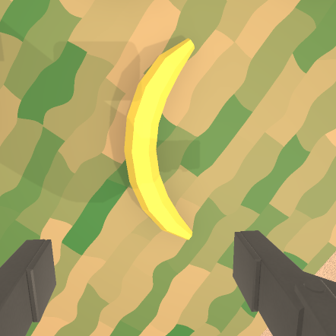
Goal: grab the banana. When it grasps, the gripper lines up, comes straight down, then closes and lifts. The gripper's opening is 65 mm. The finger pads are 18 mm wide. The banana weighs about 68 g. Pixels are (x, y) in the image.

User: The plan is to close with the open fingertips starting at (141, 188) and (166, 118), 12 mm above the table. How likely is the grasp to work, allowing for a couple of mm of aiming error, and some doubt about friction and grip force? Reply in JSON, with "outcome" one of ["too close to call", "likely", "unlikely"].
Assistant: {"outcome": "unlikely"}
